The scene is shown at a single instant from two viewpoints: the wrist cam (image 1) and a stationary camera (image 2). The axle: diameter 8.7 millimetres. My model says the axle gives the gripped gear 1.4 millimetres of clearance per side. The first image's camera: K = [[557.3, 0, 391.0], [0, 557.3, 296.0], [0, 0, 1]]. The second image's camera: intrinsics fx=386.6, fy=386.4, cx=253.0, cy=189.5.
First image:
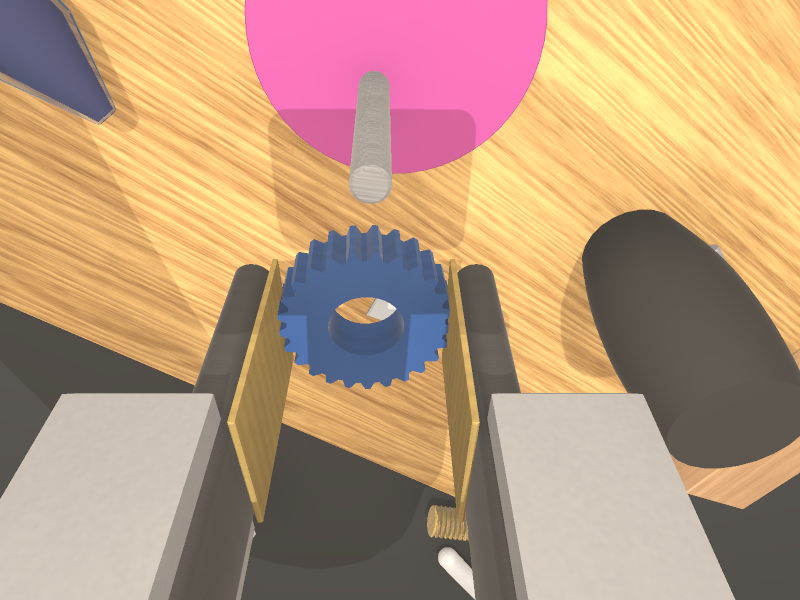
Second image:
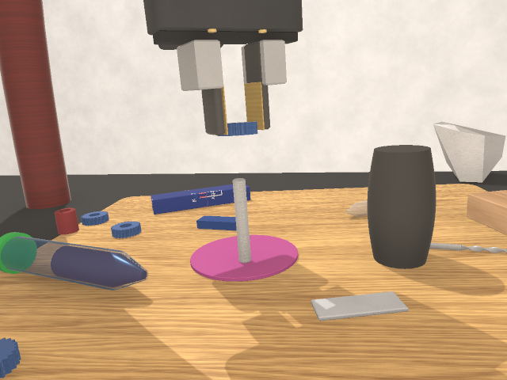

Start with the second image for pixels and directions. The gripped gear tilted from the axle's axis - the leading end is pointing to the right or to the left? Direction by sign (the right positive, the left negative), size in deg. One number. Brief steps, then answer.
Leading end at (237, 134)
10 mm back along its center line: (236, 119)
If it were straight, that would be at (236, 119)
The difference has a component of 0.2 px to the right
At about 1.54 px/mm, that's 0.2 / 1.54 = 0.1 mm
Its back end leans asin(0.1 / 10) = 1° that way, so its leading end points to the left
Answer: -1
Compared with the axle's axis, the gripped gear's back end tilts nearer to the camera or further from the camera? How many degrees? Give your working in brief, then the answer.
If it were straight, the gripped gear would be seen about 85° from end-on
It's seen about 88° from end-on
Its back end leans 88 - 85 = 3° further from the camera, so its leading end points nearer to the camera
Answer: further, 3 deg
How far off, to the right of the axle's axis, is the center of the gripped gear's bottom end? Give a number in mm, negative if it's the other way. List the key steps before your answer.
Leading end at (237, 134), axle at (238, 179)
Gap along the axis ≈ 30.4 mm
Pushed straight on, it lands at (241, 179)
Its miss has a component of 2.1 px to the right
Scale that way ≈ 1.47 px/mm
Offset = 2.1 / 1.47 = 1.4 mm
Answer: +1.4
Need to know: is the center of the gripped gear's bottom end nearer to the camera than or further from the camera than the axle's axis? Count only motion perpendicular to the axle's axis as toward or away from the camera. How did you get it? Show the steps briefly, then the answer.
The second image: leading end at (237, 134), axle at (238, 179)
The first image: leading end at (365, 296), axle at (370, 186)
Let g be the gap along the axis, d the offset away from the second image's camera, and s the offset to the right in the second image
s ≈ 1.4 mm
In the second image it looks 29.1 mm out along the axis: 0.98 g + 0.2 d = 29.1
In the first image it looks 17.5 mm out along the axis: 0.47 g - 0.8 d + 0.37 s = 17.5
Solving: g = 30.4 mm, d = -3.4 mm
Answer: nearer
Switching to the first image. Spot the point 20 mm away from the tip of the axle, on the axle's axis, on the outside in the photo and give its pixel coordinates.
(368, 242)
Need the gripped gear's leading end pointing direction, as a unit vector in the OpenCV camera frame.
[-0.05, -0.60, 0.80]
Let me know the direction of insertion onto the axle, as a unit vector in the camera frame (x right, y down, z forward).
[-0.01, -0.63, 0.78]
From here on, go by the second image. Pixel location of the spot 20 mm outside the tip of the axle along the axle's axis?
(236, 150)
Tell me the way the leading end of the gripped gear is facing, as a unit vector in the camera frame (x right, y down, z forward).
[0.06, 0.98, 0.19]
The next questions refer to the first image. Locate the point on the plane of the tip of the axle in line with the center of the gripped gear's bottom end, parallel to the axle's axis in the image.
(369, 202)
